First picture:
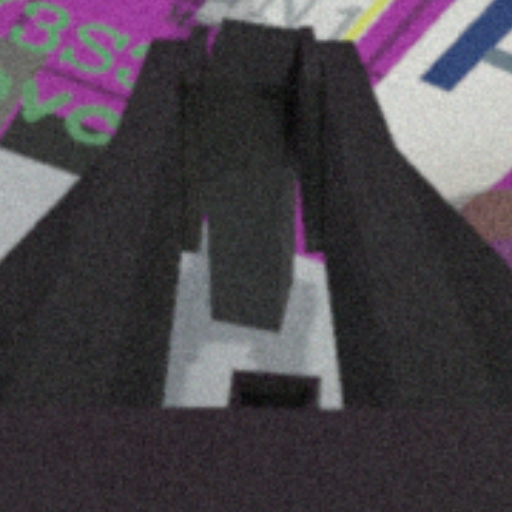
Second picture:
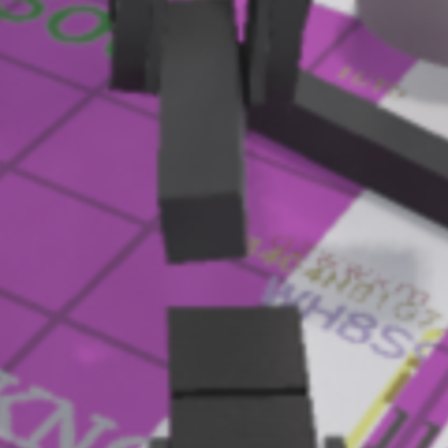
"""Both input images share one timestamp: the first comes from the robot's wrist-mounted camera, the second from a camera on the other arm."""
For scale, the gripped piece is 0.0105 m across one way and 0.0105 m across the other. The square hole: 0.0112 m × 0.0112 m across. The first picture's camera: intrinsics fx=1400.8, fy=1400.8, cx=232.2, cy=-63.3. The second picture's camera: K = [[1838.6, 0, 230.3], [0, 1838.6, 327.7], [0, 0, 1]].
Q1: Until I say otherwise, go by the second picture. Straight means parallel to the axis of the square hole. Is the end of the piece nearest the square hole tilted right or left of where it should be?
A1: left
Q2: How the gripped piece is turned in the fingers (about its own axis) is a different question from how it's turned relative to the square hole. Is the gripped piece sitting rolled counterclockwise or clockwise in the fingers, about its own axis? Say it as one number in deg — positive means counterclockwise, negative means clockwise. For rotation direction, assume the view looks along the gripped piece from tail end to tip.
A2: -13
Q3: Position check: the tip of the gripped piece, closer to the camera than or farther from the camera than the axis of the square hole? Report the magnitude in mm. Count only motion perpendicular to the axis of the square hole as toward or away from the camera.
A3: Farther, 0.4 mm
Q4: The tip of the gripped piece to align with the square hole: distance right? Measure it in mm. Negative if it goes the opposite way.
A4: 2.4
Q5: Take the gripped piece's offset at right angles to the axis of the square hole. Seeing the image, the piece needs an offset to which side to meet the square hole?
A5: The right
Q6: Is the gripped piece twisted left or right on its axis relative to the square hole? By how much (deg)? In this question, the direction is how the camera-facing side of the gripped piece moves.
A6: Left, 6 deg
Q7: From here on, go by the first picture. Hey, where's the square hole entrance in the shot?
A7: (271, 409)
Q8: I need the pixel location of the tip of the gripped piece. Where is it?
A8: (252, 299)
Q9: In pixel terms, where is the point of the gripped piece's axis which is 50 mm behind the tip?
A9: (252, 57)
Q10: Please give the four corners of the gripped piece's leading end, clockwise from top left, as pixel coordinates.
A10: (227, 264), (294, 277), (279, 334), (210, 321)
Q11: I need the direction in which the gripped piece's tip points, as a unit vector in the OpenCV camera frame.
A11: [0.01, 0.78, 0.63]
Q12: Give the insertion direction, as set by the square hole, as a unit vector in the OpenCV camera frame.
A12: [0.04, 0.79, 0.61]
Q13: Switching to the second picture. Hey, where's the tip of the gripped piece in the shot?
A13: (203, 229)
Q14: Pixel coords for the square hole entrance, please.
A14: (232, 356)
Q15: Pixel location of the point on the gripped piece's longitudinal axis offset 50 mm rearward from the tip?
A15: (202, 32)
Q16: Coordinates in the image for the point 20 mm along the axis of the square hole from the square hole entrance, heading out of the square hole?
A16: (224, 256)
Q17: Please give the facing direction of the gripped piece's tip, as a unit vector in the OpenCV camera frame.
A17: [0.01, 0.62, -0.79]
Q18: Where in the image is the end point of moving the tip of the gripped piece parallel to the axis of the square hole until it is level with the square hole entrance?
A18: (211, 360)
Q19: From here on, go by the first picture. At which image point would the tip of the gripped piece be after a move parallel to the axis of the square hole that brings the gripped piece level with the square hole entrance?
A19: (257, 405)
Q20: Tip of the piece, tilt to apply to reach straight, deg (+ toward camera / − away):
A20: 2°
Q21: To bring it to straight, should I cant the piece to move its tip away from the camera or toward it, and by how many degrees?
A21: Tip toward the camera, 2°
